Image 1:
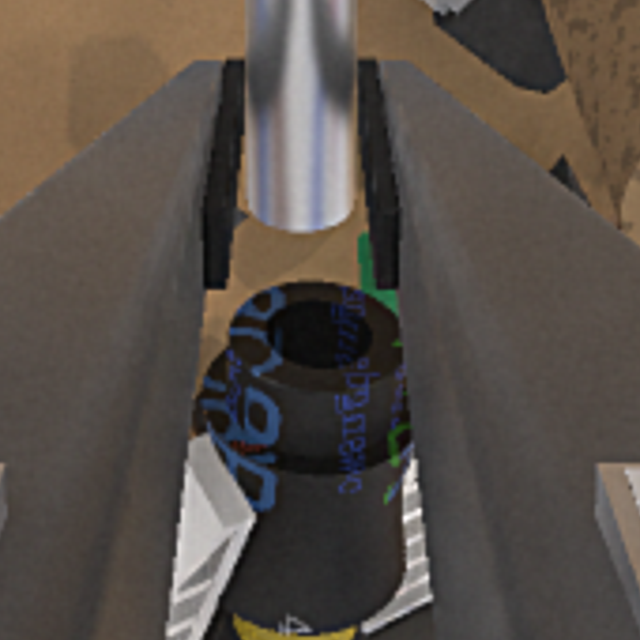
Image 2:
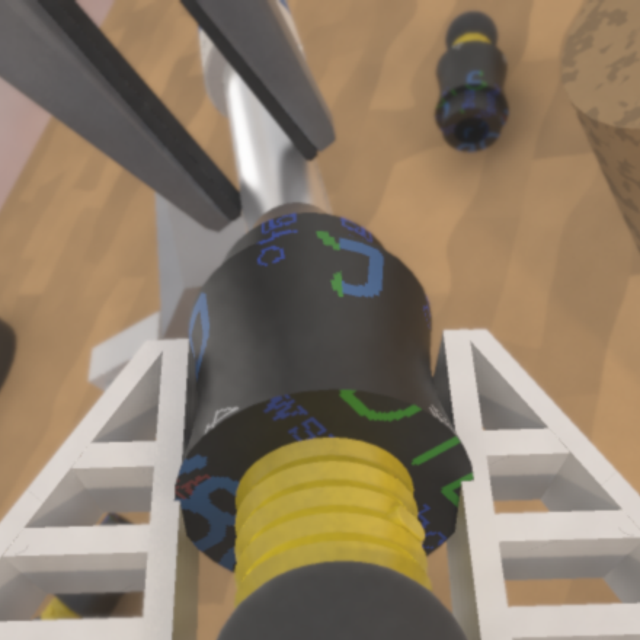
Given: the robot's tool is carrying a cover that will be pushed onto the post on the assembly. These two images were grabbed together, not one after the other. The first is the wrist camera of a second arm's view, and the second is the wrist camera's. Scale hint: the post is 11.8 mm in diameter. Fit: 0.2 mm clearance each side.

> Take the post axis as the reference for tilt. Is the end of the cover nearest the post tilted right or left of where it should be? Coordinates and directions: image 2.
right
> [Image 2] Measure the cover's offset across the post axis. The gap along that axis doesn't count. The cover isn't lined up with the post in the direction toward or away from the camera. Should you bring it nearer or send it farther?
Farther
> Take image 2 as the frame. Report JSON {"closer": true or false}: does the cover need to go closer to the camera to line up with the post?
{"closer": false}
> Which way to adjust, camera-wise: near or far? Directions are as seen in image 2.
Far.
